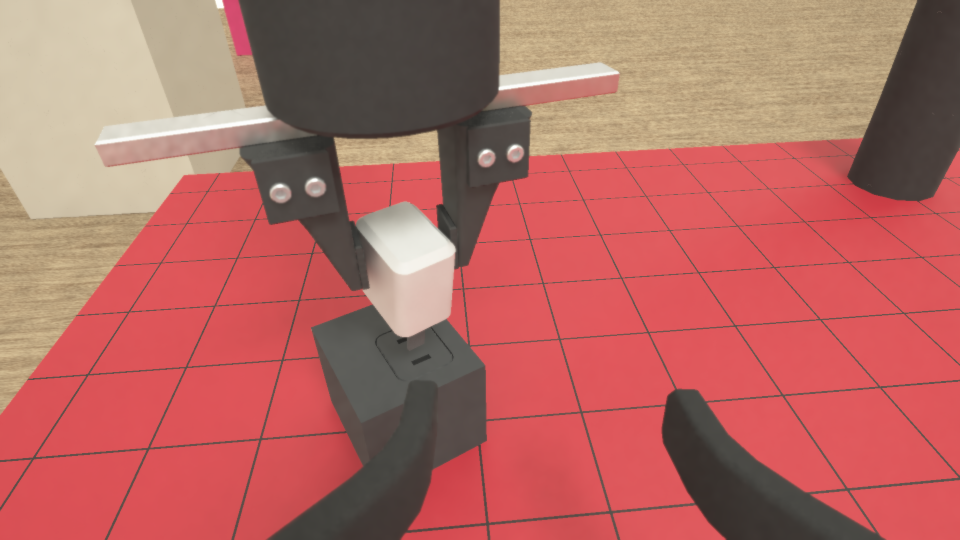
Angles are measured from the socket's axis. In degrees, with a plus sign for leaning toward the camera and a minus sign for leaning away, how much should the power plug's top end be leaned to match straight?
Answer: -9°

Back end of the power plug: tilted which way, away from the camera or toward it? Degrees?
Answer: Toward the camera, 9°

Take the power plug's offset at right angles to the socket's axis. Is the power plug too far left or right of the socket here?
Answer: left

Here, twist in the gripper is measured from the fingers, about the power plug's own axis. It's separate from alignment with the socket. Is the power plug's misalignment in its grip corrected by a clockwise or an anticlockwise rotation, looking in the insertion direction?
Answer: Clockwise

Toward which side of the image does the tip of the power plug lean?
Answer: Left

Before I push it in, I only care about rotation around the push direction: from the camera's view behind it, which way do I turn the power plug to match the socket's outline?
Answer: Clockwise

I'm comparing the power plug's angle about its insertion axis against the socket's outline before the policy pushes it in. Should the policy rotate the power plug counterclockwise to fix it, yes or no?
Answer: No.

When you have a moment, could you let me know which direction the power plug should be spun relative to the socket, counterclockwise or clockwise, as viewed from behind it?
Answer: Clockwise
